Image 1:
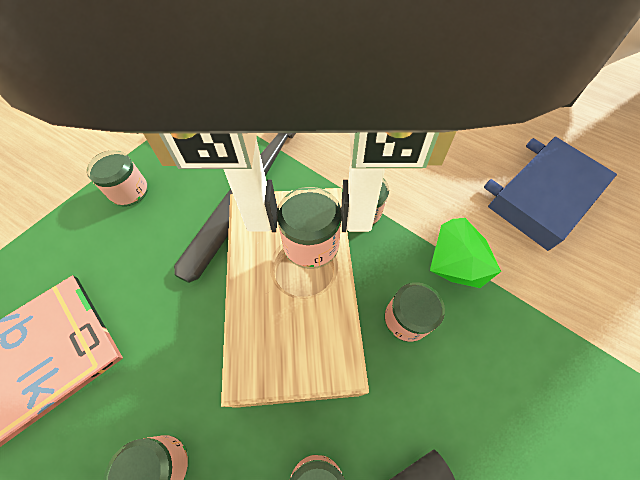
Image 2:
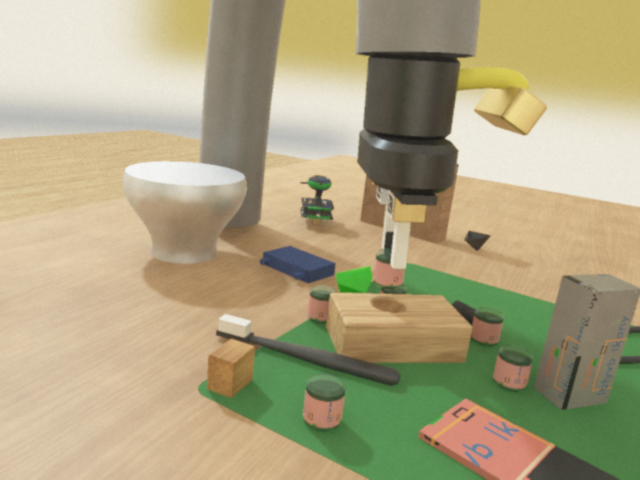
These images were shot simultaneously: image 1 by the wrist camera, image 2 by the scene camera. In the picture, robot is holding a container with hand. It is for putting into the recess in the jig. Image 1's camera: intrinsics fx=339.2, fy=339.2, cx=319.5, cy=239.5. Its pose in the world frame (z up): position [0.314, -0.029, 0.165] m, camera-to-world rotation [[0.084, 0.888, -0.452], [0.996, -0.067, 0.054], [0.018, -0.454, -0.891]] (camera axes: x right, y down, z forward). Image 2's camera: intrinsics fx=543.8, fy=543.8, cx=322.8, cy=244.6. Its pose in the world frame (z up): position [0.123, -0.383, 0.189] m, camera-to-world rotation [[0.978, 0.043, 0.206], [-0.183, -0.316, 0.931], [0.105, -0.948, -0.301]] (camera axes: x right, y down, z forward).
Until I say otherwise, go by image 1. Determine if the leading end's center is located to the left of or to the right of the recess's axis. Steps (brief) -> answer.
Leading end at [311, 246], recess at [303, 266]
Gap along the axis ≈ 14.5 mm
Pushed straight in, it lands at [311, 260]
Its miss has a component of 7.8 px to the right
Scale that way ≈ 2.31 px/mm
Offset = 7.8 / 2.31 = 3.4 mm
=> Right
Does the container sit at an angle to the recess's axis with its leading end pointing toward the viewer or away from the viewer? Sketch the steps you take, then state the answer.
If it were straight, the container would be seen about 26° from end-on
It's seen about 29° from end-on
Its rear end leans 29 - 26 = 3° away from the viewer, so its leading end points toward the viewer
=> Toward
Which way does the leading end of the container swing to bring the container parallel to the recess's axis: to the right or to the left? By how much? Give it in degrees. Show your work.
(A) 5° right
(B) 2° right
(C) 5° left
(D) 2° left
Leading end at [311, 246]
20 mm back along its center line: [309, 218]
If it were straight, that would be at [311, 220]
The difference has a component of 1.6 px to the left
At about 2.9 px/mm, that's 1.6 / 2.9 = 0.6 mm
Its rear end leans asin(0.6 / 20) = 2° that way, so its leading end points to the right
=> D
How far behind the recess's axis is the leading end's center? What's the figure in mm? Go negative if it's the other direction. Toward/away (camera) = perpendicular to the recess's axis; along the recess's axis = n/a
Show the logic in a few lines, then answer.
Image 1: leading end at [311, 246], recess at [303, 266]
Image 2: leading end at [387, 284], recess at [389, 304]
Let g be the gap along the axis, d the offset away from image 1's camera, and s the offset to the right in image 1
s ≈ 3.4 mm
In image 1 it looks 7.7 mm out along the axis: 0.39 g + 0.92 d - 0.03 s = 7.7
In image 2 it looks 14.3 mm out along the axis: 0.92 g - 0.12 d + 0.37 s = 14.3
Solving: g = 14.5 mm, d = 2.3 mm
=> 2.3
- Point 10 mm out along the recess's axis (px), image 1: [303, 256]
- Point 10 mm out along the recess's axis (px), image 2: [391, 292]
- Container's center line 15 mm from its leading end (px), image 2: [389, 265]
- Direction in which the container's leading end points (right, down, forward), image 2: [-0.06, 0.94, 0.34]
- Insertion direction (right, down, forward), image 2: [-0.10, 0.95, 0.30]
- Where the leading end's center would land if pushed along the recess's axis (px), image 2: [385, 302]
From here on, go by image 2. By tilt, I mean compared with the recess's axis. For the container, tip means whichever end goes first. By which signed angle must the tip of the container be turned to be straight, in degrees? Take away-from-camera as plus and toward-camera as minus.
-3°
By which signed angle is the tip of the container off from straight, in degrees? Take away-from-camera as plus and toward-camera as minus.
+3°
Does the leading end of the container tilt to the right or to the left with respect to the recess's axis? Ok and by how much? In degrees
Right, 2°
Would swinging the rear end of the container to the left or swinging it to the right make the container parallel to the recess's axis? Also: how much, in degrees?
Right, 2°
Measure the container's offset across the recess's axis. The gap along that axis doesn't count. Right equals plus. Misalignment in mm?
-3.3 mm
